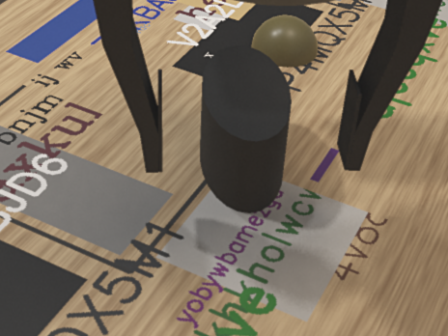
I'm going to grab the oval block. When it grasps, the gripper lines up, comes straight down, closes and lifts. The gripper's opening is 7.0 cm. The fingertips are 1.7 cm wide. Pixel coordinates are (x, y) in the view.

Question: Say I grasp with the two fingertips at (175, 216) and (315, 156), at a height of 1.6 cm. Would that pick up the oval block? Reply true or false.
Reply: false
